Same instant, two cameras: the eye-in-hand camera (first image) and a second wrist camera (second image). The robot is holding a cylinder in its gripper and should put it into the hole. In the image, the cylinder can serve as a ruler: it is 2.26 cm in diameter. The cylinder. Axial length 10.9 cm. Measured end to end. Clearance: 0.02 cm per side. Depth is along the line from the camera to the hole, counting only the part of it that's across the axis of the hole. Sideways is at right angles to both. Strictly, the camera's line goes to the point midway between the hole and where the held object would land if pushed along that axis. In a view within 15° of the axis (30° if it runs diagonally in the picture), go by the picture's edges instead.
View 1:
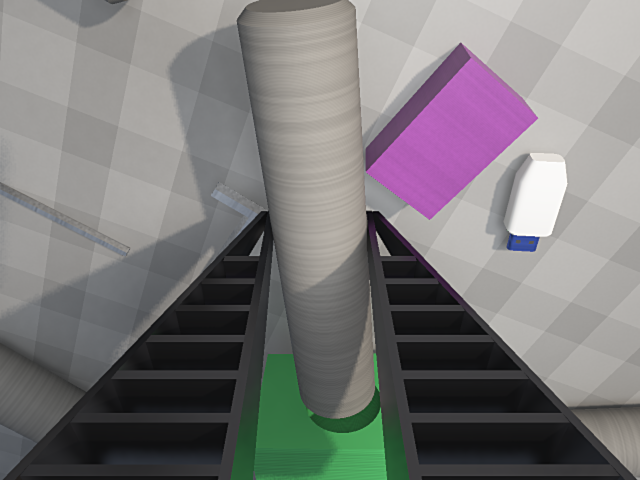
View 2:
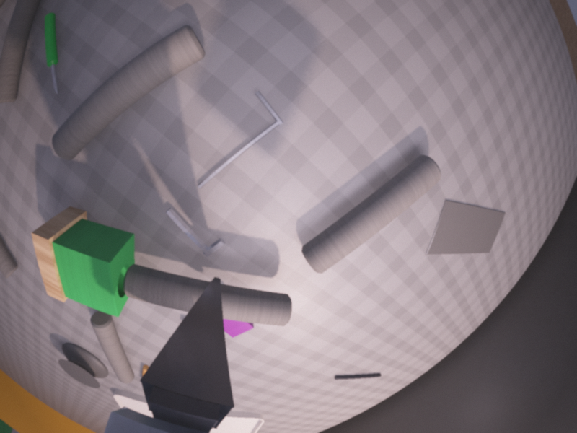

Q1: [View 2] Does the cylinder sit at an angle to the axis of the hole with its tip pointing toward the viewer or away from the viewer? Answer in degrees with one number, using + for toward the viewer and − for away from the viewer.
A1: -1

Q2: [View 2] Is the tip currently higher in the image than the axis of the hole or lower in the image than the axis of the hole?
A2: higher

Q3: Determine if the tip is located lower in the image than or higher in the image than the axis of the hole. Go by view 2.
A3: higher
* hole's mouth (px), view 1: (343, 400)
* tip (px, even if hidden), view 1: (337, 391)
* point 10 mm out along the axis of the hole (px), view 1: (341, 377)
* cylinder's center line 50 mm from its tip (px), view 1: (322, 256)
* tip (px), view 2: (128, 279)
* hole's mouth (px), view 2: (124, 281)
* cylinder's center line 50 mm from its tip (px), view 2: (199, 297)
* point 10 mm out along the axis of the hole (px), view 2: (137, 284)
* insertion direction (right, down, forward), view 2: [-0.94, -0.22, -0.25]
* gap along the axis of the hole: 3 mm
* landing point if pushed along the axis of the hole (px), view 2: (124, 278)
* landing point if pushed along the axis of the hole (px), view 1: (338, 398)

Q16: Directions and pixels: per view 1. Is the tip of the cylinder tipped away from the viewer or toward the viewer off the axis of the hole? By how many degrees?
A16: 0 degrees
